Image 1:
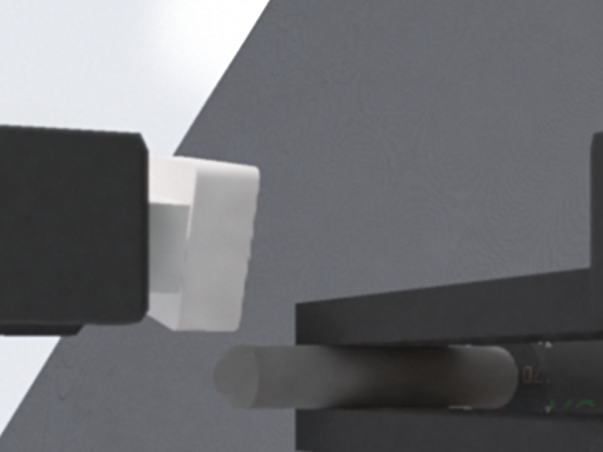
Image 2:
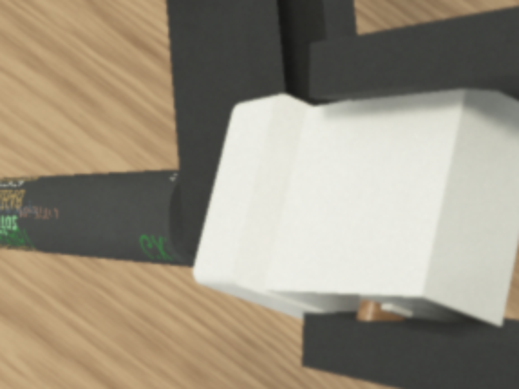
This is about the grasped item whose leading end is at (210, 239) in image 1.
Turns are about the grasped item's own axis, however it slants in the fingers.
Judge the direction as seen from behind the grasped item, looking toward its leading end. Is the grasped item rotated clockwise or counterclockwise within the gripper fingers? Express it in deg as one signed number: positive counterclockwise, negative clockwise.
-17

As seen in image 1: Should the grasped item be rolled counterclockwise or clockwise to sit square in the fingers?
counterclockwise
